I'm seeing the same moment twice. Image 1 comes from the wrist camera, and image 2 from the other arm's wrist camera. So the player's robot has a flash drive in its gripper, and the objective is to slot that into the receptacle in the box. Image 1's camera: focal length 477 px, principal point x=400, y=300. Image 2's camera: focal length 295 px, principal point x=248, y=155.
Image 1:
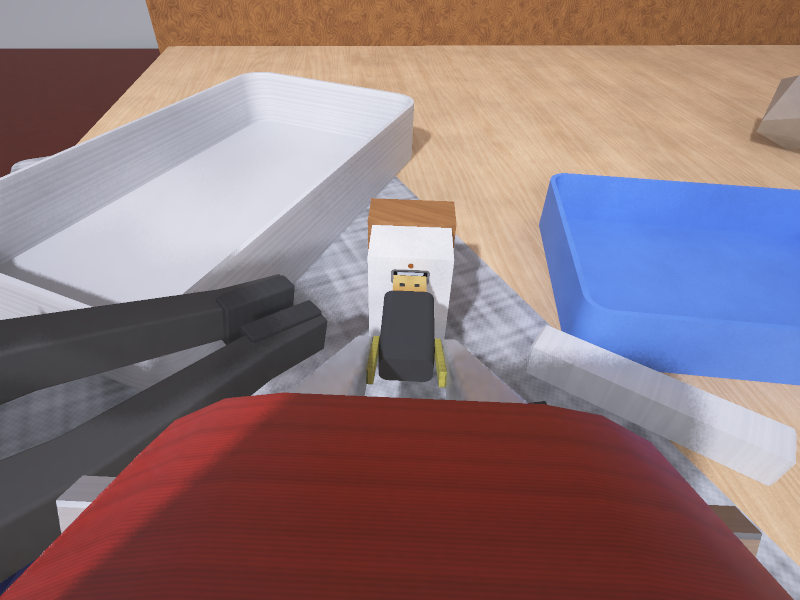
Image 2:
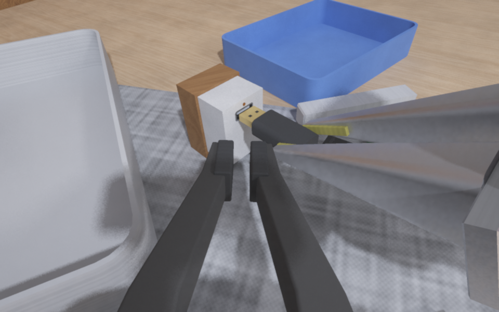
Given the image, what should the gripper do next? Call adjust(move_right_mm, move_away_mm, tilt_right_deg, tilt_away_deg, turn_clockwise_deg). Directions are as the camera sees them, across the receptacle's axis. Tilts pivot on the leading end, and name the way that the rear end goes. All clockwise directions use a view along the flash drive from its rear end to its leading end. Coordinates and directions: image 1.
adjust(0.1, 0.2, 0, 0, 0)
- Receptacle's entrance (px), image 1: x=410, y=277
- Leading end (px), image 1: x=409, y=280
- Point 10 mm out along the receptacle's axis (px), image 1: x=409, y=294
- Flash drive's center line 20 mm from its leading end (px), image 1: x=408, y=317
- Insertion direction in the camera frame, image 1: [0.04, -0.66, 0.75]
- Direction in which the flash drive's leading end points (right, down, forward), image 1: [0.04, -0.65, 0.75]
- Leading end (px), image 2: x=246, y=113
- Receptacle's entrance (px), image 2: x=244, y=111
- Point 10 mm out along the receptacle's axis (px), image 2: x=256, y=118
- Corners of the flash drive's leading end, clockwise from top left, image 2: x=238, y=114, x=253, y=105, x=254, y=111, x=239, y=120
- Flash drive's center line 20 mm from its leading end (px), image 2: x=272, y=128
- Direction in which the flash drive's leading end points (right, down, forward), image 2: [-0.70, -0.48, 0.53]
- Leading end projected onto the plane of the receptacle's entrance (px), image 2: x=244, y=111
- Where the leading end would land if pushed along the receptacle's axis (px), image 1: x=409, y=276
